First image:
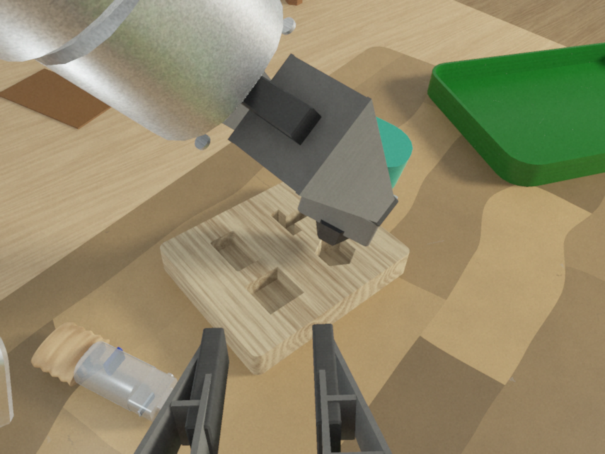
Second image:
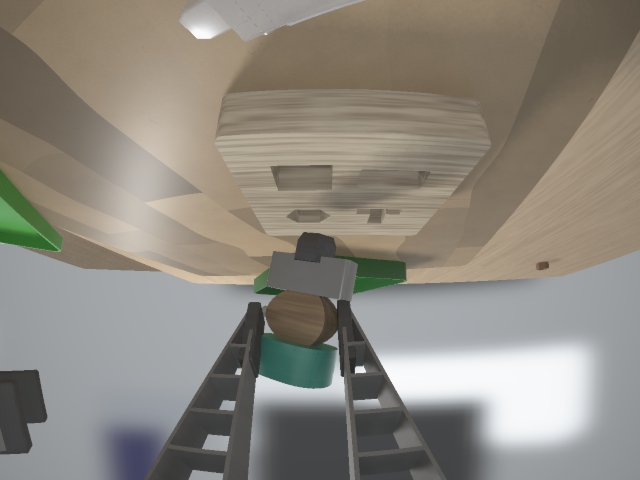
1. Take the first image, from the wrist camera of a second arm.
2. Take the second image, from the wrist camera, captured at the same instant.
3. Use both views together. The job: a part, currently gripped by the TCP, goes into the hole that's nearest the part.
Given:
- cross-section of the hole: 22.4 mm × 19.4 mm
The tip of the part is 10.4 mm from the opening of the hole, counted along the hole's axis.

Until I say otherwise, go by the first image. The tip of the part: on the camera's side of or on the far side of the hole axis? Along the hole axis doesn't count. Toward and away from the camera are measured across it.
Far side

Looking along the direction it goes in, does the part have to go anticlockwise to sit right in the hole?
No

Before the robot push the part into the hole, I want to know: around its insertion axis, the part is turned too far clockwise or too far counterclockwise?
Too far counterclockwise

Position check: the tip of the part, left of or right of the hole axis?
Left

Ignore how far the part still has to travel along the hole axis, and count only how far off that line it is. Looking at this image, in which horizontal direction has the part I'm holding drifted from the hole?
To the left.

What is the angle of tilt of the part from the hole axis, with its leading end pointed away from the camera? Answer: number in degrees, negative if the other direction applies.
3

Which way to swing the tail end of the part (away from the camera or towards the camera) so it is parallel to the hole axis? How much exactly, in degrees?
Away, 3 degrees

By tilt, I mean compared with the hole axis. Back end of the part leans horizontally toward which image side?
Right
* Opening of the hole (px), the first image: (335, 251)
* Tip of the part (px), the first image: (330, 233)
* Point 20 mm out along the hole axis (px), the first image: (338, 225)
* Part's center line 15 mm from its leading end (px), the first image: (338, 215)
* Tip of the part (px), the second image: (317, 236)
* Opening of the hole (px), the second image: (308, 216)
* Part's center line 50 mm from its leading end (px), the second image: (299, 338)
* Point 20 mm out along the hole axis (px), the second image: (308, 255)
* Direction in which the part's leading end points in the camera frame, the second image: [0.18, -0.97, 0.18]
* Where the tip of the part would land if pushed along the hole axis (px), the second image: (318, 216)
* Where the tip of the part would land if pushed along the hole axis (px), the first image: (329, 246)
